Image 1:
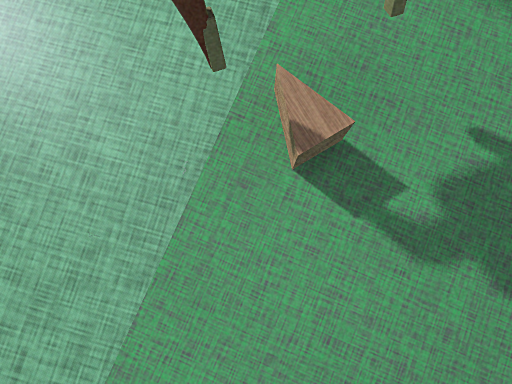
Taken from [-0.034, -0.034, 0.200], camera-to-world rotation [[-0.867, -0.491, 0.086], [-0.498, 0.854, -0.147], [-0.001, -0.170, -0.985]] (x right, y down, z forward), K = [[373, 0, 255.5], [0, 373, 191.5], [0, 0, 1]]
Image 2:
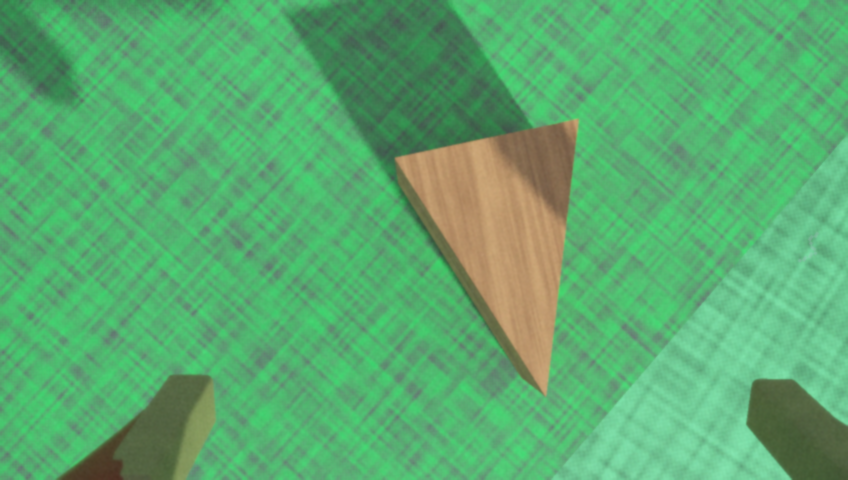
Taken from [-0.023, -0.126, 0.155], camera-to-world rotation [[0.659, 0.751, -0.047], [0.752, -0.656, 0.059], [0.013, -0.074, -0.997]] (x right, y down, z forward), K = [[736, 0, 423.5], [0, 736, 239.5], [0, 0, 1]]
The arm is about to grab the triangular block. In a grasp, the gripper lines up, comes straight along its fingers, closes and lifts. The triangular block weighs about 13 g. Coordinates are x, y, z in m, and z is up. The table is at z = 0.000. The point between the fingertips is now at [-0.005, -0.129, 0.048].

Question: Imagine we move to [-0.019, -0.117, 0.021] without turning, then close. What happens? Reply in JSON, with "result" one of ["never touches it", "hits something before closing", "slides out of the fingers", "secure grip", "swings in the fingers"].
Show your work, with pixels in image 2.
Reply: Open fingertips: [254, 278] and [677, 281]
Their height above the table: 0.021 m
Way in: clear.
The fingers overlap it by 0.009 m from their tips.
Width at the pads: 0.016 m
Once gripped, the pads press on it about 20° from head-on.
Weight: about 13 g
Center of mass: [496, 230]
The pads can hold that.
Answer: {"result": "secure grip"}

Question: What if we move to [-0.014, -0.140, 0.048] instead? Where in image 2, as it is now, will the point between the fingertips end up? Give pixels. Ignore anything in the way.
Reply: [384, 409]

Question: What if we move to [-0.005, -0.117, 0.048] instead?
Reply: [545, 345]

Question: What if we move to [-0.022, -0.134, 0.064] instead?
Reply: [368, 346]

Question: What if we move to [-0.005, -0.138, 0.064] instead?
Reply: [440, 469]
